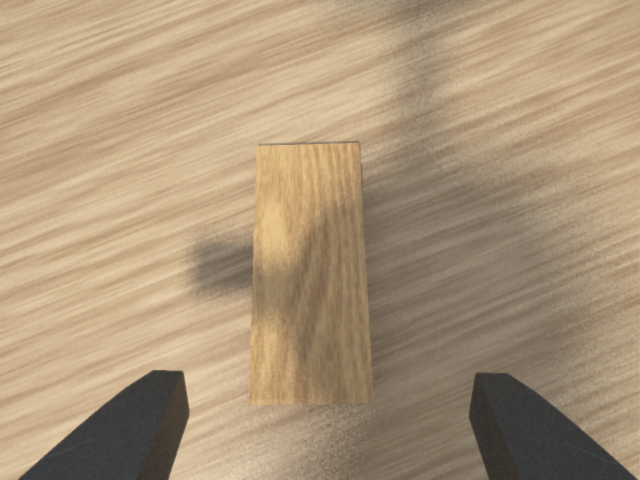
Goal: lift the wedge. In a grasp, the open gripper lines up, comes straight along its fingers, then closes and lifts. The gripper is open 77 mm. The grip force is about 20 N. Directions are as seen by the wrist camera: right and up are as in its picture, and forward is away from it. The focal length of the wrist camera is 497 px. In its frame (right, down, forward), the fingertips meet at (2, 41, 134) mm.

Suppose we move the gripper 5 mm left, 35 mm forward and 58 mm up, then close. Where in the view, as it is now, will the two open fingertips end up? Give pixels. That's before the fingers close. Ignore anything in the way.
(200, 190) and (426, 190)

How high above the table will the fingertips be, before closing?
41 mm

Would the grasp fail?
Yes

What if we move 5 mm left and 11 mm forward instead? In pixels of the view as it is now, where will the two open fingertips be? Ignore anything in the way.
(181, 380) and (444, 382)
